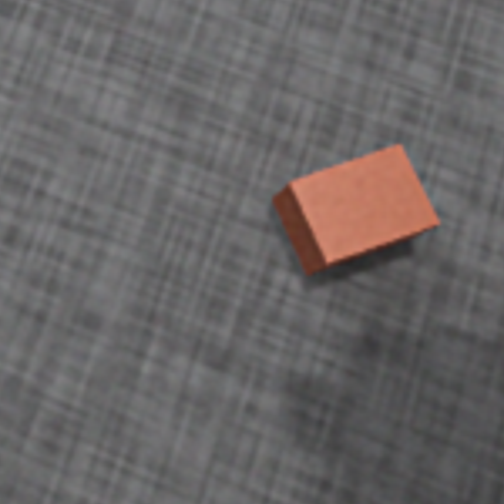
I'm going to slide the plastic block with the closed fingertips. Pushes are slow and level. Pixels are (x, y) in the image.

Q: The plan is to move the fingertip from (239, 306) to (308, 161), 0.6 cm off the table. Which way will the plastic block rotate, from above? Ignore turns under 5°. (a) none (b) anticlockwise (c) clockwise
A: c
